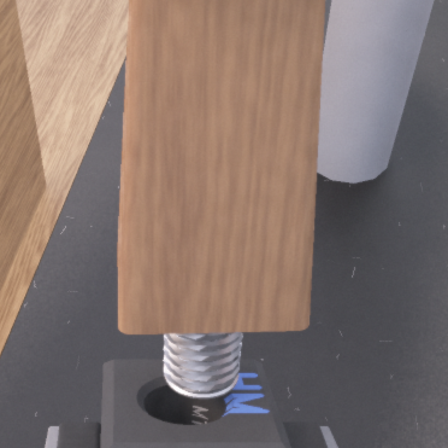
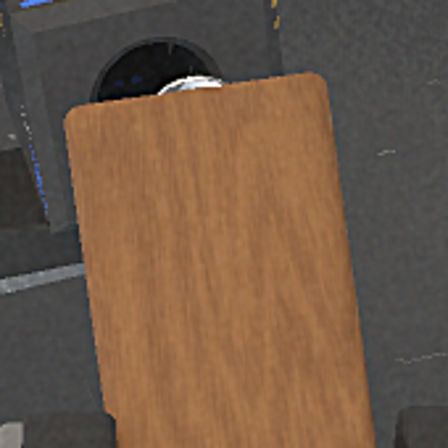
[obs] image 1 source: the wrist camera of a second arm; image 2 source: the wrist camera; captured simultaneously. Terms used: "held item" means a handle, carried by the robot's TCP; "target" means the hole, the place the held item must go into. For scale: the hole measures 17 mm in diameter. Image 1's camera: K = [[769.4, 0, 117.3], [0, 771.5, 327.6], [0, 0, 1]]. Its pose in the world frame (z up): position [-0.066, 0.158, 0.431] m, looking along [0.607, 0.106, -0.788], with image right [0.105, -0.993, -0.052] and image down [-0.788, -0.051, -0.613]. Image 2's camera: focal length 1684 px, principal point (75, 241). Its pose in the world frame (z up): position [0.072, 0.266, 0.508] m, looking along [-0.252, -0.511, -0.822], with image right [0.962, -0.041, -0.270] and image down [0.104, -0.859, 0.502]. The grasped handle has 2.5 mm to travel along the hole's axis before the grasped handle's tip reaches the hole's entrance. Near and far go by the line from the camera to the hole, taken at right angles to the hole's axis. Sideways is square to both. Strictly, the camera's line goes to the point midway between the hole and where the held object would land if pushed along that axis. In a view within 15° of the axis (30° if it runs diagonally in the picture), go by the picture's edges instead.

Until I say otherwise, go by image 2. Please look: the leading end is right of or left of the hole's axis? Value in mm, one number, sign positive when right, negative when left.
+3.5
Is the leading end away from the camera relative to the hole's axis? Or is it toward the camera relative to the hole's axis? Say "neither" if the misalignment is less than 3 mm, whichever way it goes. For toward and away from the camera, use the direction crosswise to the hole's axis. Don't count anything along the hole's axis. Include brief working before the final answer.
Image 2: leading end at (197, 123), hole at (157, 101)
Image 1: leading end at (201, 375), hole at (185, 398)
Let g be the gap along the axis, d the offset away from image 2's camera, and s the offset to the right in image 2
s ≈ 3.5 mm
In image 2 it looks 5.5 mm out along the axis: 0.48 g + 0.88 d - 0.01 s = 5.5
In image 1 it looks 4.8 mm out along the axis: 0.86 g + 0.21 d + 0.47 s = 4.8
Solving: g = 2.5 mm, d = 4.9 mm
So: away
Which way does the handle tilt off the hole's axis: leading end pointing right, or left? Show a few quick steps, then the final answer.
Leading end at (197, 123)
50 mm back along its center line: (223, 312)
If it were straight, that would be at (301, 308)
The difference has a component of 70.3 px left
At about 8.52 px/mm, that's 70.3 / 8.52 = 8.3 mm
Its tail end leans asin(8.3 / 50) = 10° that way, so its leading end points right
So: right
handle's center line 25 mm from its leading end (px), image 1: (205, 274)
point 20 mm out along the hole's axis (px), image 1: (189, 309)
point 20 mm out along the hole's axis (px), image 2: (191, 165)
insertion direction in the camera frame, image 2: [-0.18, -0.50, 0.85]
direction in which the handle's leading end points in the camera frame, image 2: [0.00, -0.51, 0.86]
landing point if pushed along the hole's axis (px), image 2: (193, 115)
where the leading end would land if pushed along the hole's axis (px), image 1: (200, 386)
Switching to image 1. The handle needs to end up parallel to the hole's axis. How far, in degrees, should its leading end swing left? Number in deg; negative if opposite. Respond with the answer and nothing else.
0
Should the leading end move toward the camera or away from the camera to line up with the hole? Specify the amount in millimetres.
toward, 5.2 mm
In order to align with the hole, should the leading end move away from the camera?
no
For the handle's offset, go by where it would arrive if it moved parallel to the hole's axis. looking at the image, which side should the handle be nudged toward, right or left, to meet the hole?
left
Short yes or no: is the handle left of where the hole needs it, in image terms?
No
